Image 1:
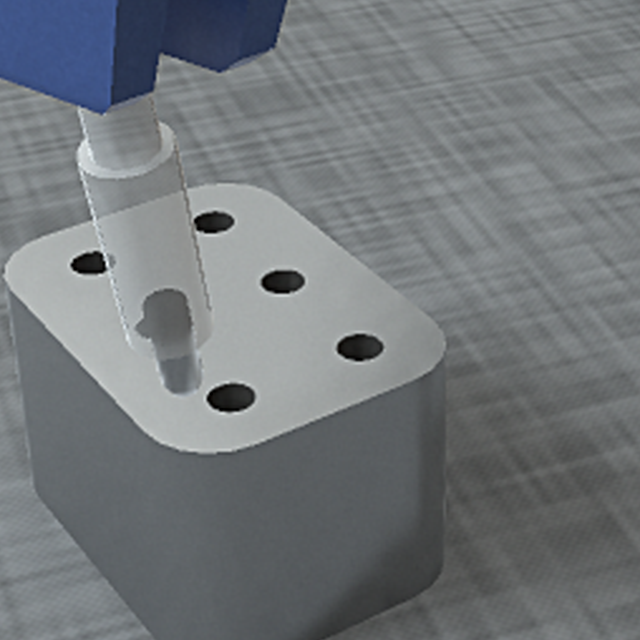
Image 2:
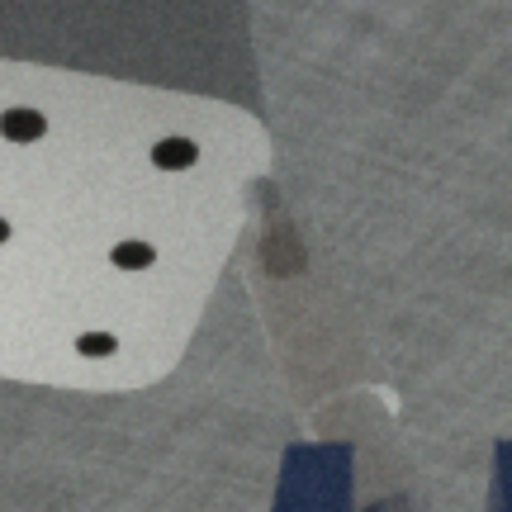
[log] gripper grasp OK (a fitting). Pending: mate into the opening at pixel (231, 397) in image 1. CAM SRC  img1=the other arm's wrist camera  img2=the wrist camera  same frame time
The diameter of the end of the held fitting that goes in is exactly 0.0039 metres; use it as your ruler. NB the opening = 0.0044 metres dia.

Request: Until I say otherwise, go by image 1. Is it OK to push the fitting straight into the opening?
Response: Not yet. Tilt the fitting's rear end 7° to the right and 7° away from the viewer, pivoting on its tip. Move the fitting 4 mm to the right and 6 mm away from the viewer. Then guide it straight in.
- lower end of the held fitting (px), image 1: [185, 387]
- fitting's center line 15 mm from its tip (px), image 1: [153, 258]
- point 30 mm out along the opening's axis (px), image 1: [212, 111]
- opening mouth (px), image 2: [174, 154]
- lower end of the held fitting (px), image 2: [255, 184]
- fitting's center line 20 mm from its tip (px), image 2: [323, 353]
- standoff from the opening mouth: 6 mm
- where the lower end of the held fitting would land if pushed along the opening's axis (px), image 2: [248, 142]
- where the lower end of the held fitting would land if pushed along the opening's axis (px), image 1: [189, 437]
